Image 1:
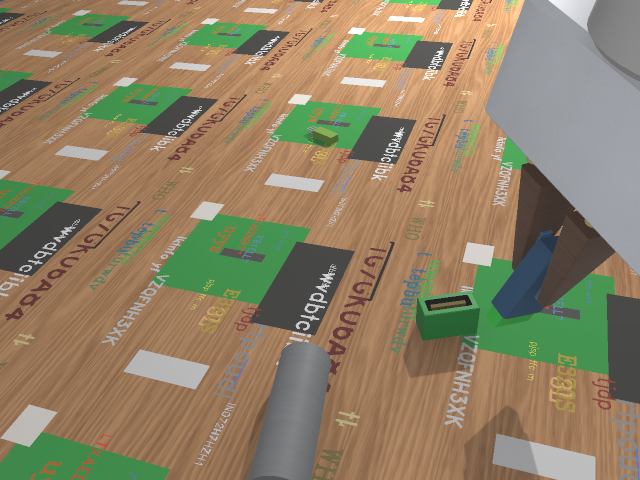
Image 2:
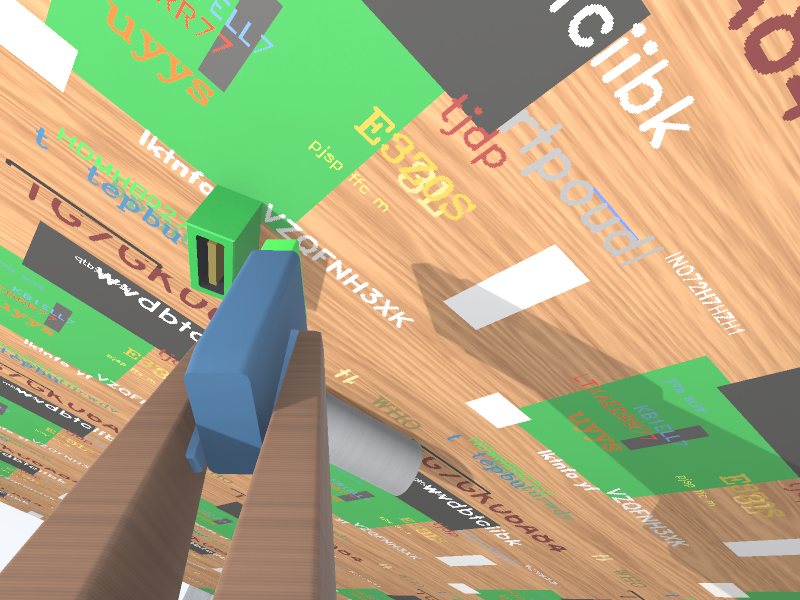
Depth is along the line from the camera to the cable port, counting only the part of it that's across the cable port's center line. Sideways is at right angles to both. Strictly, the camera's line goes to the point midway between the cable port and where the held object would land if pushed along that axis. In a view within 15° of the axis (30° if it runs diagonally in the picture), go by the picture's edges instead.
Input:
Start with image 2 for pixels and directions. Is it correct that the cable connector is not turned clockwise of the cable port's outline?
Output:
Yes
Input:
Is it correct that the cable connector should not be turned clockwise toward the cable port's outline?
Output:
No
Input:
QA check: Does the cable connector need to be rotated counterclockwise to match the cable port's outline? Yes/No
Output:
No
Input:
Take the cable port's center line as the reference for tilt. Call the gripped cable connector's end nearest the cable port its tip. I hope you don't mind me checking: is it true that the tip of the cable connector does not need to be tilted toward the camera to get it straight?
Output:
No
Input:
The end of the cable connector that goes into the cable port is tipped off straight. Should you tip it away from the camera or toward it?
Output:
toward
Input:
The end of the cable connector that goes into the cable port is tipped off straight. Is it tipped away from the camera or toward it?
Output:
away
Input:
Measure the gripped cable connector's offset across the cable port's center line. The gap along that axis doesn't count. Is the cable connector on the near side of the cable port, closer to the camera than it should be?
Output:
Yes
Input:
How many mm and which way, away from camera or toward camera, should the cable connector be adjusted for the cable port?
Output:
26.4 mm away from the camera.
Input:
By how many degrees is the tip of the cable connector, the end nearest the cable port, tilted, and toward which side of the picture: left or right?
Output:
2° to the left
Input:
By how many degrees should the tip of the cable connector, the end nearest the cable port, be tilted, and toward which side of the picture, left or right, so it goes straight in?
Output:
2° to the right
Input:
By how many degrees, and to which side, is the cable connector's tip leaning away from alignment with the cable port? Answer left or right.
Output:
2 degrees, left
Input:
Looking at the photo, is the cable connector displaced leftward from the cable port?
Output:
No
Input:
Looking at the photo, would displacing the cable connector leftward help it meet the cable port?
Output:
Yes
